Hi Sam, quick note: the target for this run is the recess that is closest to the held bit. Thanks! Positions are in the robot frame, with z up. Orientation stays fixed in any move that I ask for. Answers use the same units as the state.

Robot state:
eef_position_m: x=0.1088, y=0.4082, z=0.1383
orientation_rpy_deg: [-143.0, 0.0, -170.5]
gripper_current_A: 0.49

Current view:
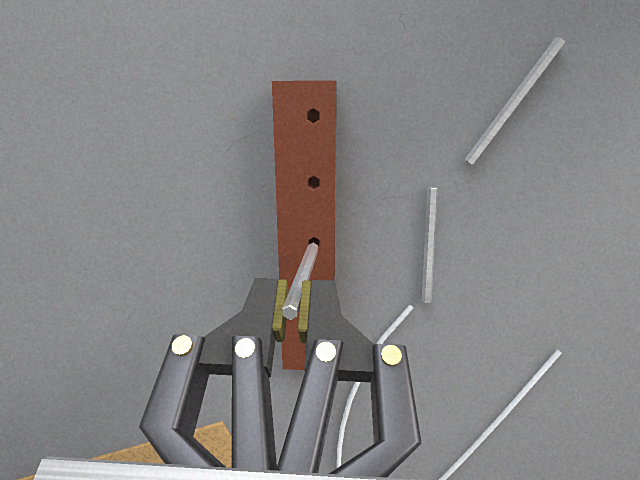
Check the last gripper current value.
0.49 A

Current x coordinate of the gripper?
0.1088

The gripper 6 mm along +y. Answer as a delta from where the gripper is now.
x=0.0000, y=0.0060, z=0.0000
